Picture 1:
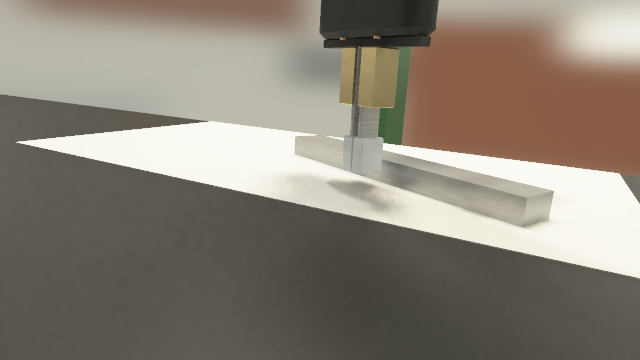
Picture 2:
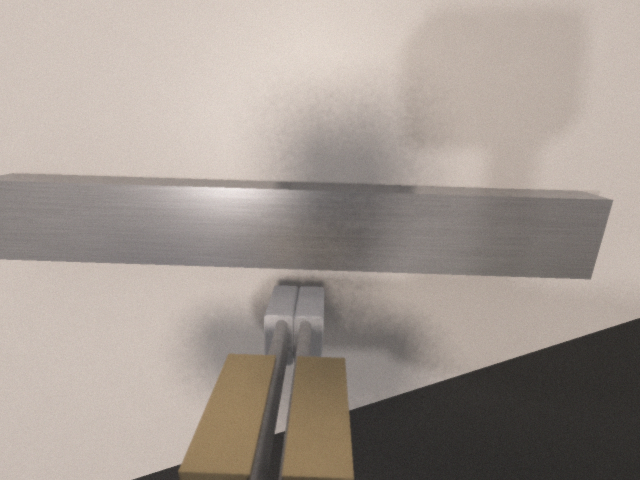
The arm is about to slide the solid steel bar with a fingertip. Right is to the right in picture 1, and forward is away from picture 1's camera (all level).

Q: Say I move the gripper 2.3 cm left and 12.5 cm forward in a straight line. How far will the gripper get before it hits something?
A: About 2.4 cm
